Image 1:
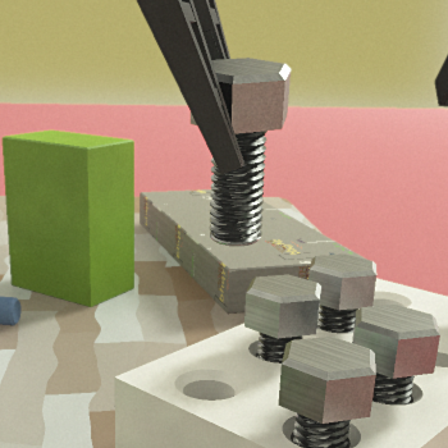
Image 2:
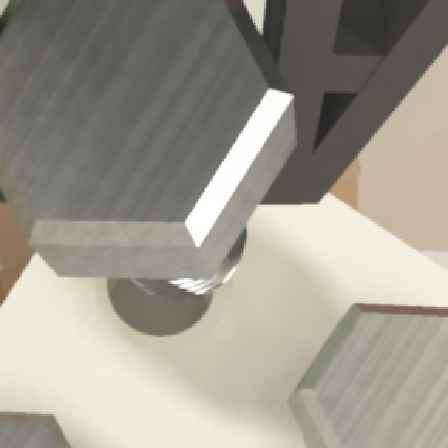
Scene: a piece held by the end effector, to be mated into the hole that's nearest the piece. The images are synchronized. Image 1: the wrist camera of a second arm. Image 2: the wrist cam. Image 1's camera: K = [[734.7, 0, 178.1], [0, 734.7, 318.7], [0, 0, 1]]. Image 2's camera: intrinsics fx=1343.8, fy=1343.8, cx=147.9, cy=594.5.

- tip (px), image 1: (235, 236)
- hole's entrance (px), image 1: (209, 384)
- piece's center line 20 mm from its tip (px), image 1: (238, 149)
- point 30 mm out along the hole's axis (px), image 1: (214, 266)
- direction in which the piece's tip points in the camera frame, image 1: [0.00, 0.87, 0.50]
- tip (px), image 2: (181, 236)
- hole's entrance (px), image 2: (161, 278)
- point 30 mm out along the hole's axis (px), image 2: (169, 208)
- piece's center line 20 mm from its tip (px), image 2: (152, 170)
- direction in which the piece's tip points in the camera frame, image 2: [0.13, -0.02, 0.99]
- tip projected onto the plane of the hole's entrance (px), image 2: (168, 316)
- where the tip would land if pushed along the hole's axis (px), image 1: (227, 384)
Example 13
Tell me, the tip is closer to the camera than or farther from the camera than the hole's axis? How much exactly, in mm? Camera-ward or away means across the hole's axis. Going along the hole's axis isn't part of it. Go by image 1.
0.4 mm farther
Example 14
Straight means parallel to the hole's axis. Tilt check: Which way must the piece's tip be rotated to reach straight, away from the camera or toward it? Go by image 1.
The tip must be rotated 8.4° toward the camera.
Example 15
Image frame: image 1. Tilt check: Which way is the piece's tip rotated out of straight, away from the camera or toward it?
The tip is rotated 8.4° away from the camera.
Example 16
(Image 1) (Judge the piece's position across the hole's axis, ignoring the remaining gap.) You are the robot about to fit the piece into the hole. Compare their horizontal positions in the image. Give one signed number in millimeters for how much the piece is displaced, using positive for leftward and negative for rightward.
-4.5 mm
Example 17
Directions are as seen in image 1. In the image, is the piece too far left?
No
